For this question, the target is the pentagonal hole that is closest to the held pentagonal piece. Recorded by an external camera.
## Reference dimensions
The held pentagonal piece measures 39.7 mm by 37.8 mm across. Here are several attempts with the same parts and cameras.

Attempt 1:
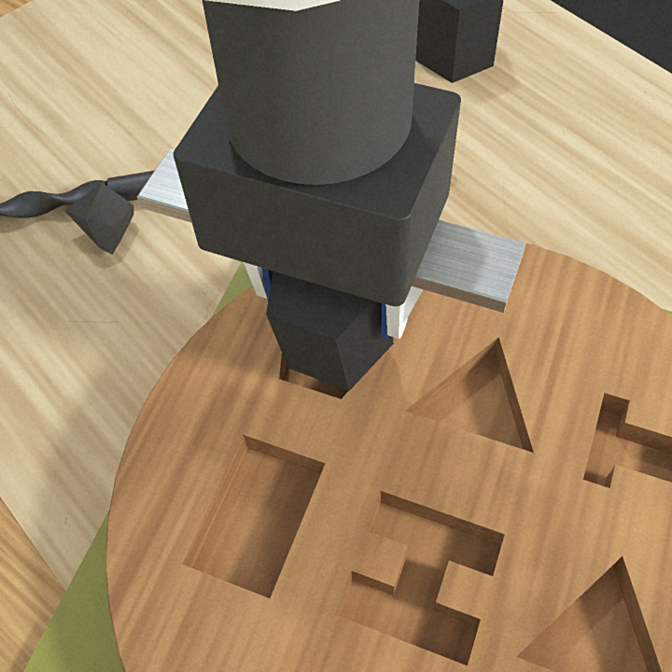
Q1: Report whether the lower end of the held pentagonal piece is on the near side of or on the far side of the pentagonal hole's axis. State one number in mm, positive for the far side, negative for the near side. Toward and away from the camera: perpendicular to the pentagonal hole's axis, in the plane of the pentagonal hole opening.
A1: 0

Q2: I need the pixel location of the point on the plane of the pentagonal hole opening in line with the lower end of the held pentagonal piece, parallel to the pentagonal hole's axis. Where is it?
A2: (338, 348)

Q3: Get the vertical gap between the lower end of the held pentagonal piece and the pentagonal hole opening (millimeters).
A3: 6

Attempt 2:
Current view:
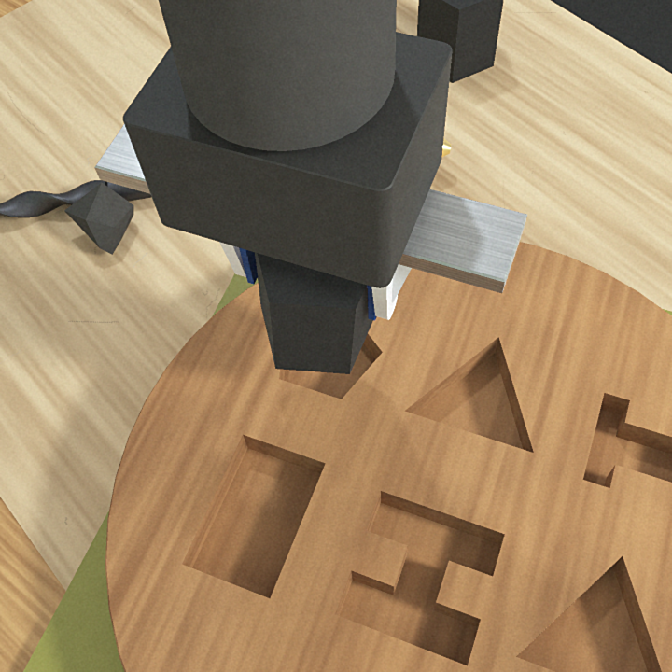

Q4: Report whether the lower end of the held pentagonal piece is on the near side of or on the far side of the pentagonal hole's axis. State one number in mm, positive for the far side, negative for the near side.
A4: -7

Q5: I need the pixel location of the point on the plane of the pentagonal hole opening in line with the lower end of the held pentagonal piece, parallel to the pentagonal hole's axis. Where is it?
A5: (322, 368)

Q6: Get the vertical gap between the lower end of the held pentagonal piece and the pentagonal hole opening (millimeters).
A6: 30

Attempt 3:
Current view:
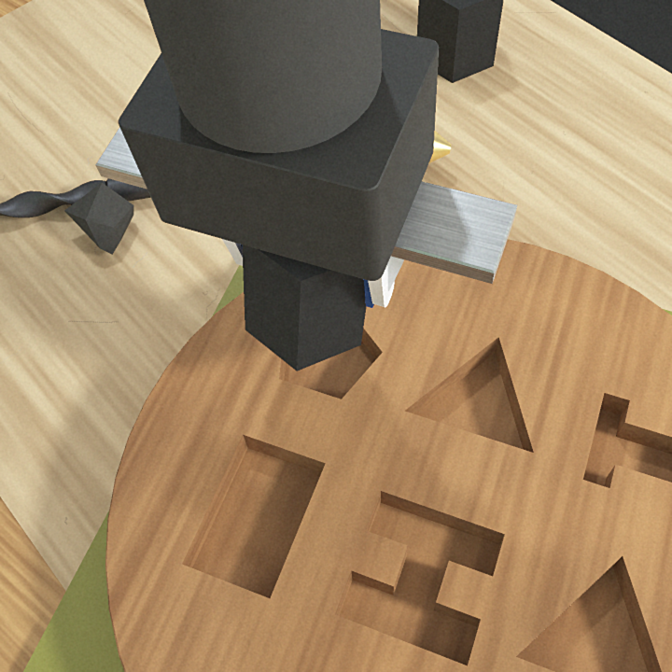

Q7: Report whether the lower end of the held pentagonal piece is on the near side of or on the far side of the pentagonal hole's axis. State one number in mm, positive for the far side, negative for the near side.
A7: -4

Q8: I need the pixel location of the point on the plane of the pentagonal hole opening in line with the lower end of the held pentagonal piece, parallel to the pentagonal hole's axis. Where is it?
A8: (311, 361)

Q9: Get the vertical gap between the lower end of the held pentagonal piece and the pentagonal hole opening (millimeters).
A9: 28

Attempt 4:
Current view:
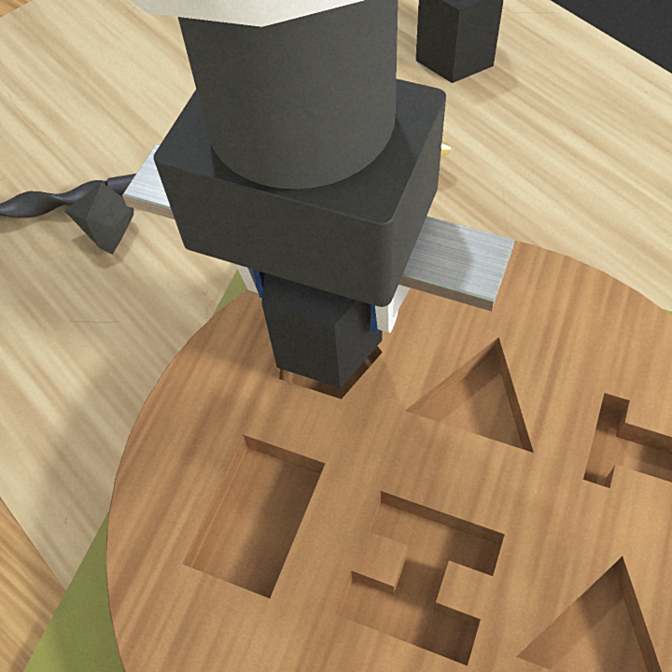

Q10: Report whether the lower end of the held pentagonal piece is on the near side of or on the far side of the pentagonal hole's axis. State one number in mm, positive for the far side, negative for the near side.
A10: 0

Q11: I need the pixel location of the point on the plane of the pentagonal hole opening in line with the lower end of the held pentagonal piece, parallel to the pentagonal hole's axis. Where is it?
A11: (326, 350)

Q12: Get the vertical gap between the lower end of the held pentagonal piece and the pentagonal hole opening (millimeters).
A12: 9

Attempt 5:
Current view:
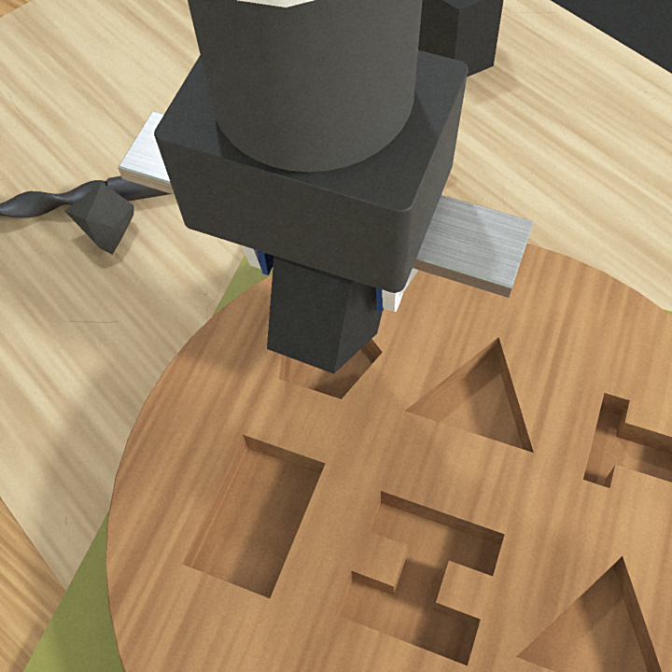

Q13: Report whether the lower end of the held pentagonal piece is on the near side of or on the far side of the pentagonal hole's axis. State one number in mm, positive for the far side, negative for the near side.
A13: -3

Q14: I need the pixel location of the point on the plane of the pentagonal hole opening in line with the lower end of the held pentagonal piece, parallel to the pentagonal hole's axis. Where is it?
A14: (322, 358)

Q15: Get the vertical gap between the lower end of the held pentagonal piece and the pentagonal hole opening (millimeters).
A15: 23

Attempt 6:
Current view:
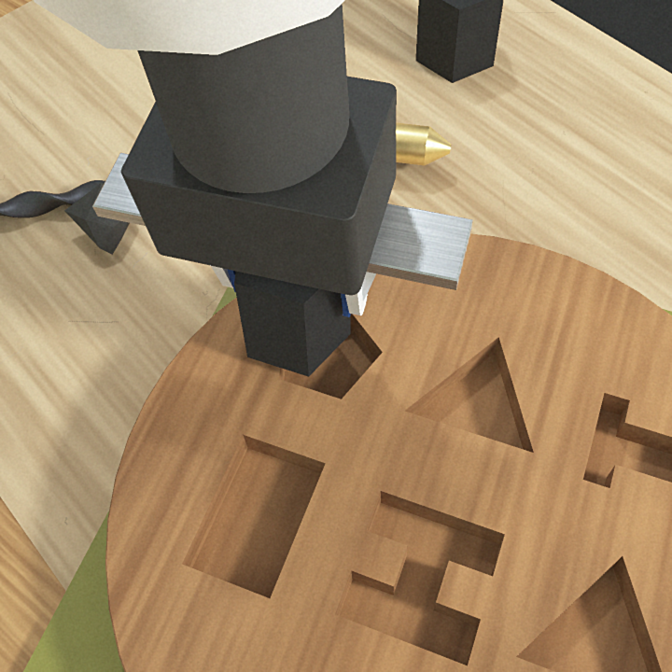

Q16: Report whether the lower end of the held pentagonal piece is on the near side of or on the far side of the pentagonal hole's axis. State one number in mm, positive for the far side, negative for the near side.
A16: +9

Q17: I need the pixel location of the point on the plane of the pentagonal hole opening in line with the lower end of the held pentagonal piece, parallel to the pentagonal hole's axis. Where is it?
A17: (296, 335)

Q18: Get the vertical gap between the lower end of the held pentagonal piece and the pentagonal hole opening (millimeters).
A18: 3

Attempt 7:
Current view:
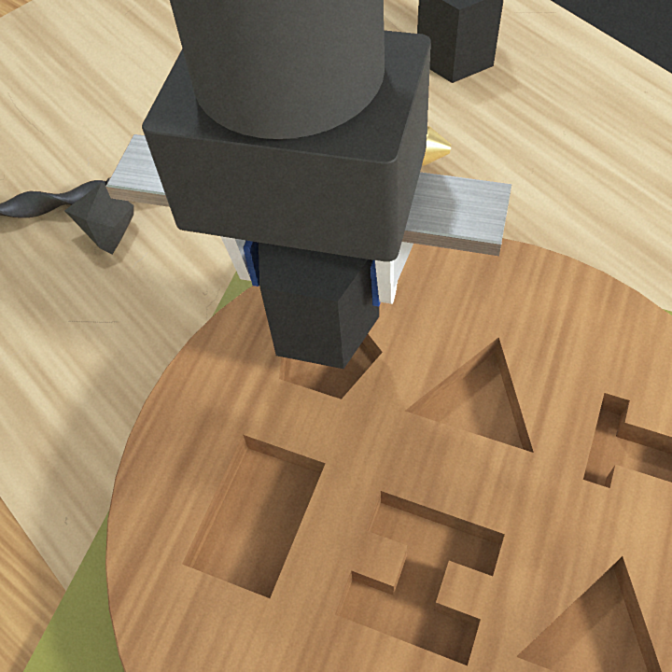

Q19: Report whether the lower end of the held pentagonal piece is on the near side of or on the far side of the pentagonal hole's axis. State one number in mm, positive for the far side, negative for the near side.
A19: +2

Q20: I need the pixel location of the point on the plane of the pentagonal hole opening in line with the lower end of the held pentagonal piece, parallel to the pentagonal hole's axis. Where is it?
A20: (324, 345)

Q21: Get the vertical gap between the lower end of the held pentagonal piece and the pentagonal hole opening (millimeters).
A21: 17

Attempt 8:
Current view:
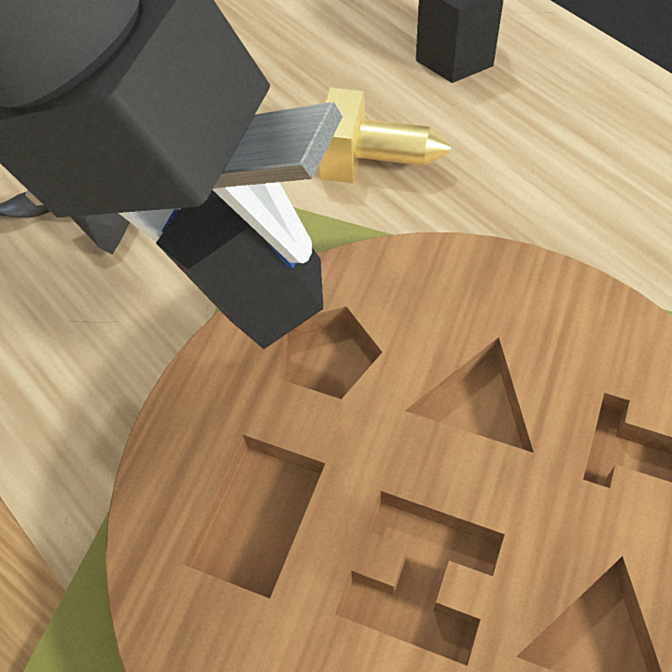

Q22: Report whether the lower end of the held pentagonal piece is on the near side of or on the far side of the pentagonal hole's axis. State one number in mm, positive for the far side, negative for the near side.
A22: +8

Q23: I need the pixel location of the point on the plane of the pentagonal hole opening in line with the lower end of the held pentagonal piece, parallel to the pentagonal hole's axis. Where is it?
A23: (287, 338)

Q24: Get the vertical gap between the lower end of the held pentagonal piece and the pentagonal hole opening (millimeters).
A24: 27
